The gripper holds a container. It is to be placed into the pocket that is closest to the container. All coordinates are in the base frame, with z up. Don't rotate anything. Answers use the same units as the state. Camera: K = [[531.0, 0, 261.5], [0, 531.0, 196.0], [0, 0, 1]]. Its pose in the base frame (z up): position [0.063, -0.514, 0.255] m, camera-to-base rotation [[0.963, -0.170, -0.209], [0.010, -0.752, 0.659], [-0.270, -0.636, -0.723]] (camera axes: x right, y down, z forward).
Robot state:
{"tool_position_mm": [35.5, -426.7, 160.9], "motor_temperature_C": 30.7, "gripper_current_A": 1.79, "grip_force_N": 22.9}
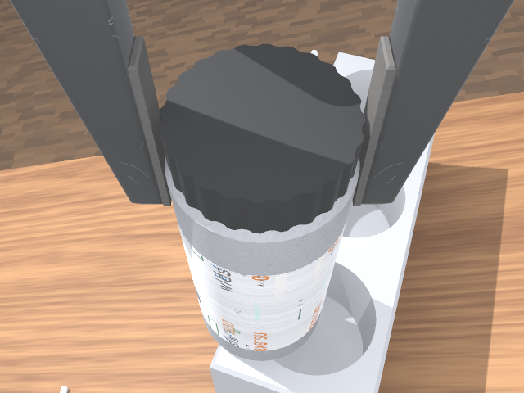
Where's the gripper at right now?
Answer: [35.5, -426.7, 160.9]
